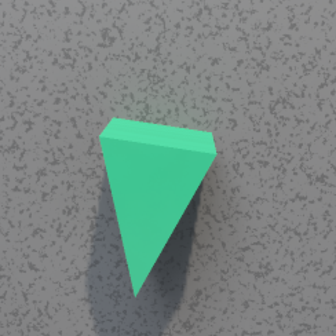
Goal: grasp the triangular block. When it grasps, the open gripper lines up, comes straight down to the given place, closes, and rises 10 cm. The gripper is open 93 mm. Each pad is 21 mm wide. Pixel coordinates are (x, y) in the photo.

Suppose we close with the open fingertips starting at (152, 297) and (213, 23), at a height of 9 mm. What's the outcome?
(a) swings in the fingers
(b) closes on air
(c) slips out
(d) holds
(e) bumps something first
d
